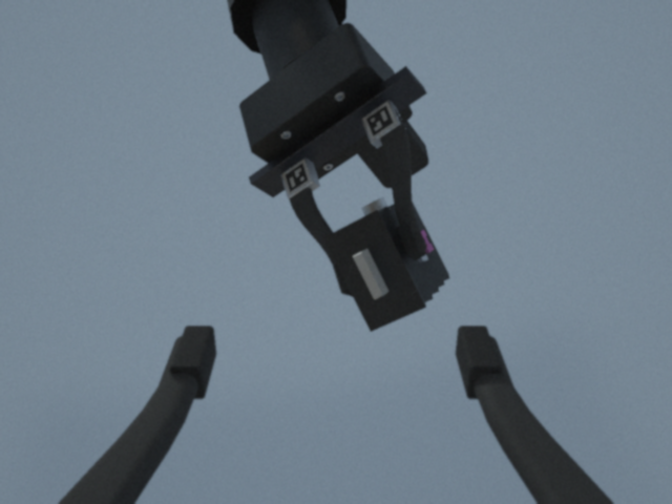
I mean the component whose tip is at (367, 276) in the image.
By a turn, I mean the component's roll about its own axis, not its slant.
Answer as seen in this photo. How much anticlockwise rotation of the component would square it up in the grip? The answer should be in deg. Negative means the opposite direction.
4
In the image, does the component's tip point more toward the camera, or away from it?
toward
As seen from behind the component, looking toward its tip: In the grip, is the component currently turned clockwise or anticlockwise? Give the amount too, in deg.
4° anticlockwise
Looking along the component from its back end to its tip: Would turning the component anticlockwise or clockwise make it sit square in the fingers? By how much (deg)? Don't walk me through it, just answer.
4° clockwise
